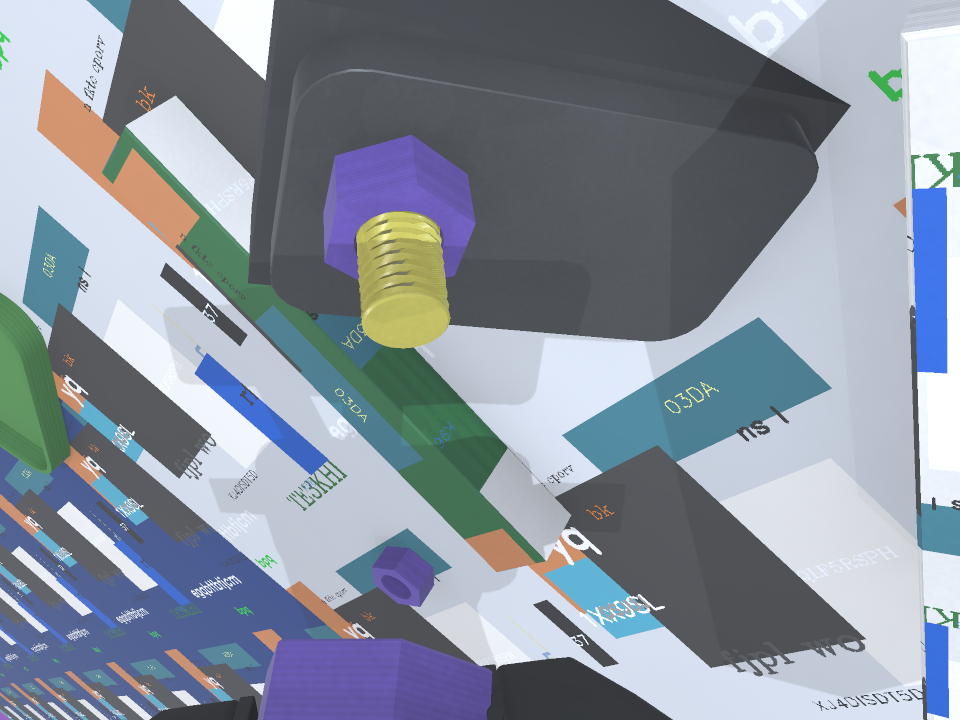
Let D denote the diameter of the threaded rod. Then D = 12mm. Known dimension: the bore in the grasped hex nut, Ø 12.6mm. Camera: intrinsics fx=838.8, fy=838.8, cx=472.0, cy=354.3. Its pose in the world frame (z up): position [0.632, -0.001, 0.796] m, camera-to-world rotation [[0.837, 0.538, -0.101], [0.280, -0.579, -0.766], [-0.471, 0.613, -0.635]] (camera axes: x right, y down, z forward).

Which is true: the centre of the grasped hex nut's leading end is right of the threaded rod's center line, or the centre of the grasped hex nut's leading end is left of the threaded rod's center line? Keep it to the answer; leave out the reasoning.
left

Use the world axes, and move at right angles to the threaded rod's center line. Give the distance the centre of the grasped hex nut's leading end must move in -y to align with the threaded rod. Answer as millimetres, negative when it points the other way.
5

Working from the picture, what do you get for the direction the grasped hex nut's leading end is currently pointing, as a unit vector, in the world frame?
[-0.45, 0.05, -0.89]

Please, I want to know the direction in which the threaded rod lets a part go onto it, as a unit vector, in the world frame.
[-0.59, 0.00, -0.81]

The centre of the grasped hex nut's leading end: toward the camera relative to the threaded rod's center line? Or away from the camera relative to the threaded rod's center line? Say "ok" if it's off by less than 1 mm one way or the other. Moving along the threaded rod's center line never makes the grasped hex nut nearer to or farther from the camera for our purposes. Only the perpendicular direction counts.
toward

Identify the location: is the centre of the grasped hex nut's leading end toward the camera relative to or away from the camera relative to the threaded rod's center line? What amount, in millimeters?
toward, 6 mm

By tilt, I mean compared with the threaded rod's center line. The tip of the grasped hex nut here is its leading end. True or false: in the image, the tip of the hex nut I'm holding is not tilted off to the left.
True

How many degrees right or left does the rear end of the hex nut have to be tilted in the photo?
10° right.

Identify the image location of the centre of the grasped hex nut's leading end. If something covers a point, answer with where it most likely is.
[376, 668]

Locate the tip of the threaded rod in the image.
[406, 323]

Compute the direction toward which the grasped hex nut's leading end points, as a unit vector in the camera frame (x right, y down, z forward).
[0.06, -0.82, 0.57]

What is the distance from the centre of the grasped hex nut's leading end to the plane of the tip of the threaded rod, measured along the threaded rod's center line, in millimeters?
45 mm

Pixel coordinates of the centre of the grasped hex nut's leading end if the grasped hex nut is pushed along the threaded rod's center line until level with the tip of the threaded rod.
[357, 296]
